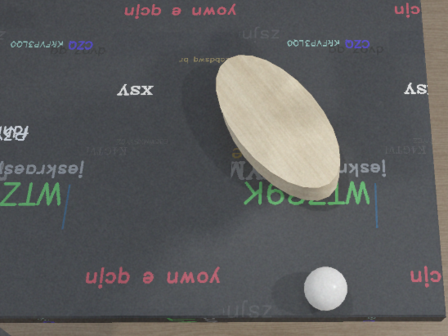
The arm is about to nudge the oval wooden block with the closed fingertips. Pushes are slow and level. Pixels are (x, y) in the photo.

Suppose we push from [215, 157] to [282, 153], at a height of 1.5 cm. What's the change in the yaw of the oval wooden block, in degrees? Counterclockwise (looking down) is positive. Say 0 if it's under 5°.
24
